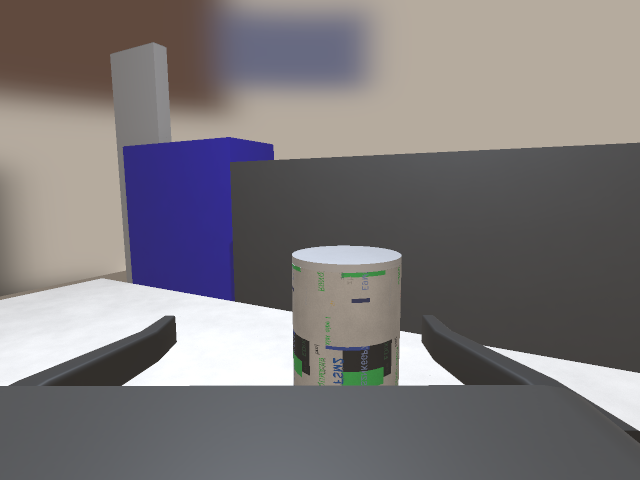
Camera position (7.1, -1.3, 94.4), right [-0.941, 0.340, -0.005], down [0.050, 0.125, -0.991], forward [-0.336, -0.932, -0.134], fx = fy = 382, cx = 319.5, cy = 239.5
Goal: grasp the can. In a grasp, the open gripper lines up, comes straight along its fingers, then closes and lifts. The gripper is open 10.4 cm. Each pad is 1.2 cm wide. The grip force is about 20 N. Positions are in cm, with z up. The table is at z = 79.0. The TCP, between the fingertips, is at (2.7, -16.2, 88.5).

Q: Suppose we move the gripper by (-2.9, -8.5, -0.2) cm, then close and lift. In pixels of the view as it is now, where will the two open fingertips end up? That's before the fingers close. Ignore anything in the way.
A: (224, 282) and (382, 282)

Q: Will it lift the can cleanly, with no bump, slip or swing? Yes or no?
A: No
